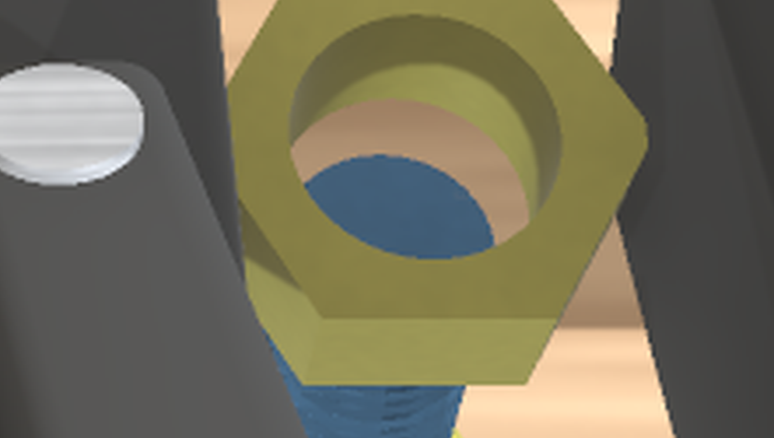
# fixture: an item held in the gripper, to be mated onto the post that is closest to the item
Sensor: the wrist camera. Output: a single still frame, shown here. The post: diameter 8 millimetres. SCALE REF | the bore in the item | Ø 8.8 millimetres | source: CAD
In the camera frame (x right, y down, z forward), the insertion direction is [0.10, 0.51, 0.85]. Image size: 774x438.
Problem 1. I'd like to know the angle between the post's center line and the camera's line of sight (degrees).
27

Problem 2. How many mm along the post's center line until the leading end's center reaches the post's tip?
3.8 mm

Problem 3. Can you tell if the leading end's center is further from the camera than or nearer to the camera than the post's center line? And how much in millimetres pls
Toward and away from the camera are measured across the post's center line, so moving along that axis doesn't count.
0.6 mm nearer

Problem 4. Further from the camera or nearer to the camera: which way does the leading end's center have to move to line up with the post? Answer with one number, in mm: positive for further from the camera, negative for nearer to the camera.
0.6

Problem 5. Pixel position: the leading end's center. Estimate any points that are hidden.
(399, 213)

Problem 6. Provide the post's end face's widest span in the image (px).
219

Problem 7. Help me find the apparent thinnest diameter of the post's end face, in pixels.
188

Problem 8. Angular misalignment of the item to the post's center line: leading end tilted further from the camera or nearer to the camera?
further

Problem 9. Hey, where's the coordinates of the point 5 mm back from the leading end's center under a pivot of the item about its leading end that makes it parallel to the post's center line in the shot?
(414, 146)

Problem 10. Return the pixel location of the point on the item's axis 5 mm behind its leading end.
(417, 156)

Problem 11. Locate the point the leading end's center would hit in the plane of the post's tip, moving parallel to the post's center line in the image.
(389, 261)

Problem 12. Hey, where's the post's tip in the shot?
(387, 246)

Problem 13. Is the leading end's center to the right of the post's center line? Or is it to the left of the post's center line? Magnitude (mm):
0.2 mm right
